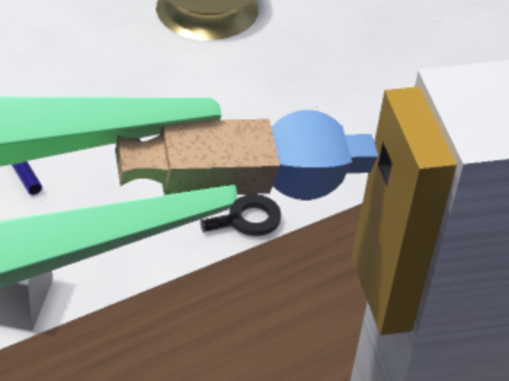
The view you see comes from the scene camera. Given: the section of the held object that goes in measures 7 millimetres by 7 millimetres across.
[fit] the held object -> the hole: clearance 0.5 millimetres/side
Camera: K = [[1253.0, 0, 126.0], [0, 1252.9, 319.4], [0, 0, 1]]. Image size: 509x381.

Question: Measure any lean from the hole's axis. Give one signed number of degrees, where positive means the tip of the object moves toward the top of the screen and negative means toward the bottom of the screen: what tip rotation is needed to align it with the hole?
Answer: 4
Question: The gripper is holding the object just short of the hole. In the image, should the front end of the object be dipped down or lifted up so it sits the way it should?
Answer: up
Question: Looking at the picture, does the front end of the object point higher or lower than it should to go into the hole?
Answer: lower
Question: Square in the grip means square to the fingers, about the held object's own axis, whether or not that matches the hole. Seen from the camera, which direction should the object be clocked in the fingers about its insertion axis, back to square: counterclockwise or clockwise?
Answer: clockwise
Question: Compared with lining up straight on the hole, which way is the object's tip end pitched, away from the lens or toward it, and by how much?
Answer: Away from the lens, 3°
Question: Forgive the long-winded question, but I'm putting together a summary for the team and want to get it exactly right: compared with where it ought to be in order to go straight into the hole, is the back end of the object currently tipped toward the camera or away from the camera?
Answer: Toward
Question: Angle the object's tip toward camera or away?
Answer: toward
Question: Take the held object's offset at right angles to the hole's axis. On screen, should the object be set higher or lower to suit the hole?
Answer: lower
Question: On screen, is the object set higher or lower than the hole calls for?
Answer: higher
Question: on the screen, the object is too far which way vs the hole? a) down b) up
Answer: b
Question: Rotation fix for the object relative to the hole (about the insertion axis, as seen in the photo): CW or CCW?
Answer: CCW
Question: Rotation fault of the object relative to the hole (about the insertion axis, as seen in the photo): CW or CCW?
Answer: CW
